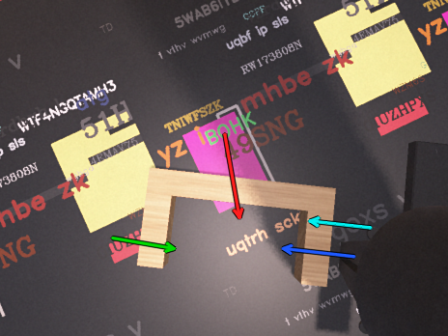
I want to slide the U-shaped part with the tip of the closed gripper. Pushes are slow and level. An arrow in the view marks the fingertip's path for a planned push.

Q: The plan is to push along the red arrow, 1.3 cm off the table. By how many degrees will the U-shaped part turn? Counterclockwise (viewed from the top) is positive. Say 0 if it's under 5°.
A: 0

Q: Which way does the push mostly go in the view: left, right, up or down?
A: down

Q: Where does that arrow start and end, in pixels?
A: From (224, 134) to (239, 217)
